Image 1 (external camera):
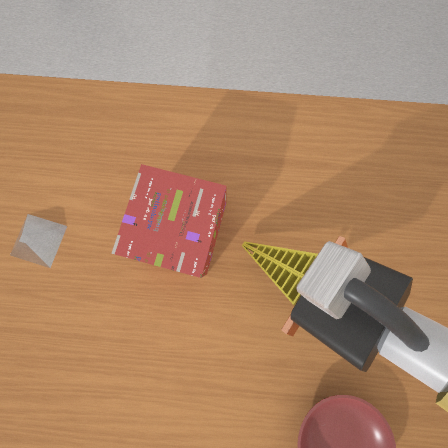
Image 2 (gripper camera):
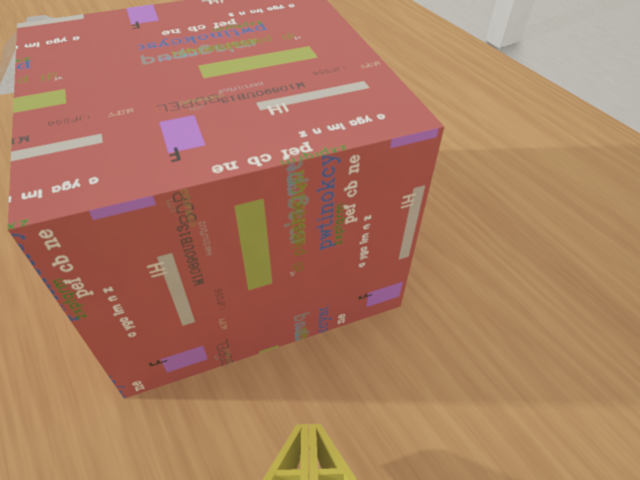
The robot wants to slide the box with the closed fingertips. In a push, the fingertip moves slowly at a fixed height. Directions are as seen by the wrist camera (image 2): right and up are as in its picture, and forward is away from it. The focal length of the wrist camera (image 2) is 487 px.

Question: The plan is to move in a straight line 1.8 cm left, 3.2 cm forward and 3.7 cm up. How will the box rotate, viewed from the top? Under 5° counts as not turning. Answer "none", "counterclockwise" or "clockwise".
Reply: none

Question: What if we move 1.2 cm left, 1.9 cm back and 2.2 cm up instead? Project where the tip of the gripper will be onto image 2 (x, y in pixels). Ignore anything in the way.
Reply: (251, 369)

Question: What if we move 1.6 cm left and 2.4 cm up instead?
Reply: (245, 341)

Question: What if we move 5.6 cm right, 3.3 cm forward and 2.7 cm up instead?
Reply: (485, 313)
